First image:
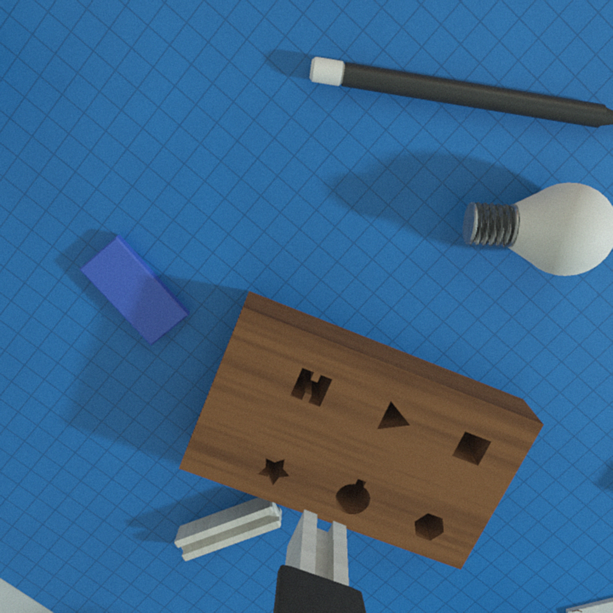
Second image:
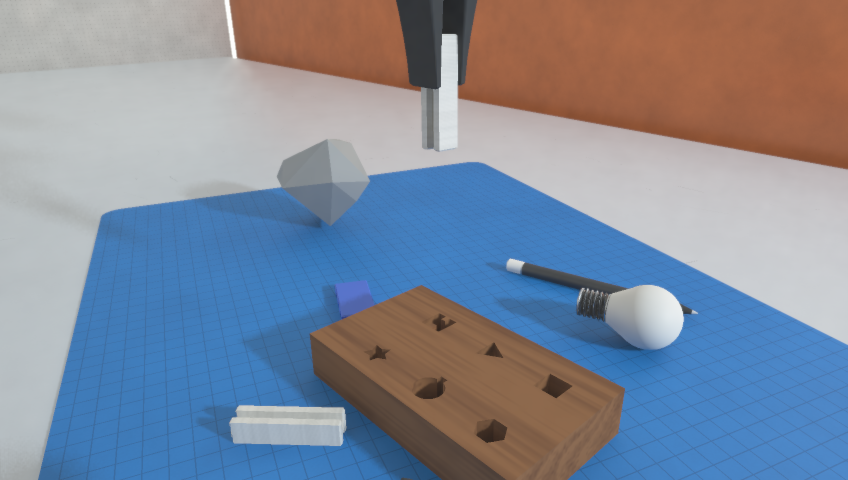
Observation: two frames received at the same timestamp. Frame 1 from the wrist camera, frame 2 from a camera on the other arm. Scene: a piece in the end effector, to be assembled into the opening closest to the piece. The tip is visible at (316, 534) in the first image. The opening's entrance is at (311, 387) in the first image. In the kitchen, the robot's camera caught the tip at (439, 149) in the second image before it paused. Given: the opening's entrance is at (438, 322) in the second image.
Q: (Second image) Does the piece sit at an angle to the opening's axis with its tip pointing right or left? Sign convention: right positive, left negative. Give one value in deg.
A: 0
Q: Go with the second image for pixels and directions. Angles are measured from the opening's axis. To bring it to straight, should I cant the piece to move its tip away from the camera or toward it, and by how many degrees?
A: Tip away from the camera, 4°
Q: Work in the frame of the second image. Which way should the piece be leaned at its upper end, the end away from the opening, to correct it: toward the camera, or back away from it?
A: Toward the camera
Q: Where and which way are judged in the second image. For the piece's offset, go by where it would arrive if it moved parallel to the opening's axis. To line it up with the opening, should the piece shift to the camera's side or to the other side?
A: the other side
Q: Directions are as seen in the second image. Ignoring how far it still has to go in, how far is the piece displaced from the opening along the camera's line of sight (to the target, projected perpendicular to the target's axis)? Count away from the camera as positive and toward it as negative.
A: -1 mm
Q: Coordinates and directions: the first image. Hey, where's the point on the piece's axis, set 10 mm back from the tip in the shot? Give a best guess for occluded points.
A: (315, 563)
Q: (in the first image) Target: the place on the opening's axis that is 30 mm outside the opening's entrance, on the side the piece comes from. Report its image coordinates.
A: (311, 429)
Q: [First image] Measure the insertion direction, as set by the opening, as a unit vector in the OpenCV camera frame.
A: [0.00, -0.28, 0.96]
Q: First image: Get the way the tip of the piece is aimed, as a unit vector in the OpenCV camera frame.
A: [0.04, -0.21, 0.98]
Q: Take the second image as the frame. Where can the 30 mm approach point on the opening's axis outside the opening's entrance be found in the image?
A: (438, 259)
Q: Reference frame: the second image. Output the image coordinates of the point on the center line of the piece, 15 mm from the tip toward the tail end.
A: (439, 108)
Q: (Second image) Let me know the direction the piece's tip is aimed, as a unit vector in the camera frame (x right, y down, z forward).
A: [0.02, 0.94, 0.33]
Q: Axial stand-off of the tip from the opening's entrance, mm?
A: 77 mm
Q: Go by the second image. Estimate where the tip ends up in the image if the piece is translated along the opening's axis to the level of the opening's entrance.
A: (440, 323)
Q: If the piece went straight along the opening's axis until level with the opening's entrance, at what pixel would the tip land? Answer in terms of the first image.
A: (313, 388)
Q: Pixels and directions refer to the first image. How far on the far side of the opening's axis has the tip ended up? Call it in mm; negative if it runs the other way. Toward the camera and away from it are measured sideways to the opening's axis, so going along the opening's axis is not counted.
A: 0
